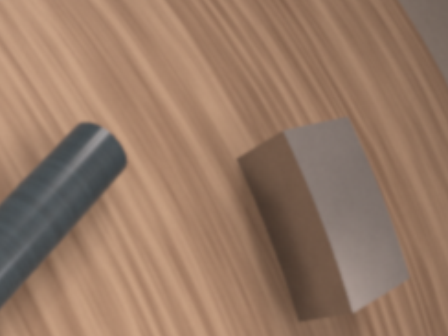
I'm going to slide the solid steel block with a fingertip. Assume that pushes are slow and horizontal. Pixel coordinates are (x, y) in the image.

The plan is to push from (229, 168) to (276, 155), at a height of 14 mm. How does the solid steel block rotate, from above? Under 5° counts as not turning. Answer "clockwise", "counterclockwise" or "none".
clockwise
